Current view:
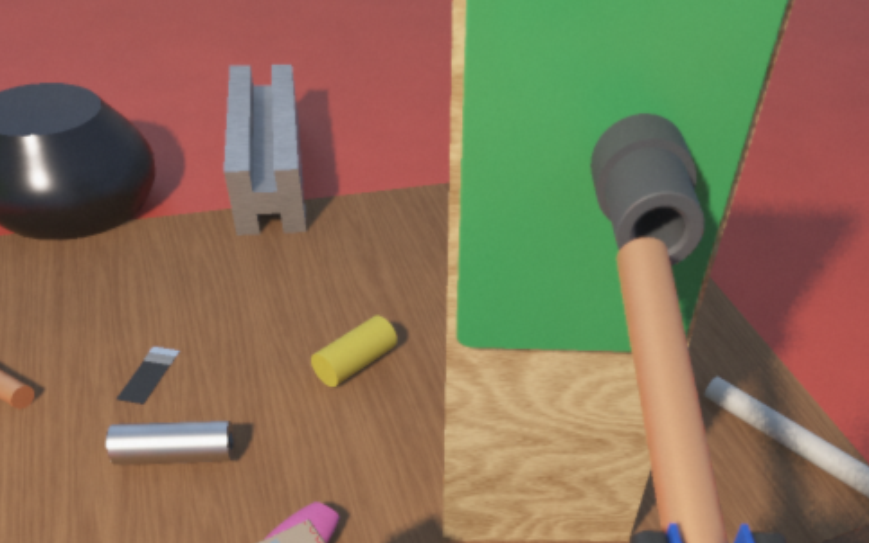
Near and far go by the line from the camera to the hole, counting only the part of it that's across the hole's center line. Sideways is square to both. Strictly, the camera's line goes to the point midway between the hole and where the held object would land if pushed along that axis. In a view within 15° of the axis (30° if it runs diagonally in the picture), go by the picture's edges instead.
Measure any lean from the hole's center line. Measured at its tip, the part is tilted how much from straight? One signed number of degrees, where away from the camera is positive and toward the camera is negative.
-13°

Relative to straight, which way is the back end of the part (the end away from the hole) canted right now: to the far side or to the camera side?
Far side

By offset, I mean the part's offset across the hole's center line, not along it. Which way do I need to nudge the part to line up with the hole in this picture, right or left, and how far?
Right, 4.9 mm

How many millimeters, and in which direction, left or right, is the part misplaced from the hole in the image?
4.9 mm, left

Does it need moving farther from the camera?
Yes.

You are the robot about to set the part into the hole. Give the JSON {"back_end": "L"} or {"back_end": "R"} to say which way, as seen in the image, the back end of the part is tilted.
{"back_end": "L"}

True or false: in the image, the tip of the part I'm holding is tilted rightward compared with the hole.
True

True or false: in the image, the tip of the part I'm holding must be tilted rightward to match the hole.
False
